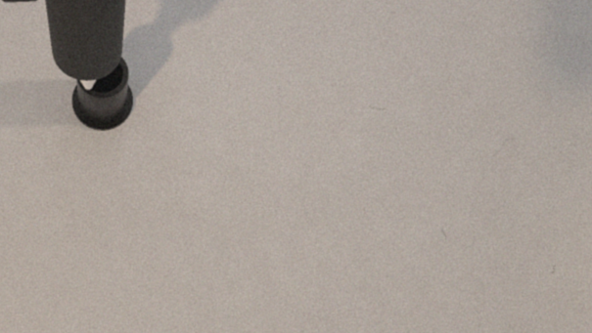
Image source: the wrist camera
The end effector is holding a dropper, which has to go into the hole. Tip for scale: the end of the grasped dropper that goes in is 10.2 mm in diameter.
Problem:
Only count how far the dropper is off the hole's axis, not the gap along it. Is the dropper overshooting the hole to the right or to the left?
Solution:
left
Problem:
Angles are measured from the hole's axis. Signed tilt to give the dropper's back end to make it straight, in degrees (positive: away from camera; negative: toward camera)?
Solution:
-3°
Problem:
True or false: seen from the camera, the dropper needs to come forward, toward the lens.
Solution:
False
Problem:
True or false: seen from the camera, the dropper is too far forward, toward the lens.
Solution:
True
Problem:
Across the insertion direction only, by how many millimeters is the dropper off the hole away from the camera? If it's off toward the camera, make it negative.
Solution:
-4.3 mm
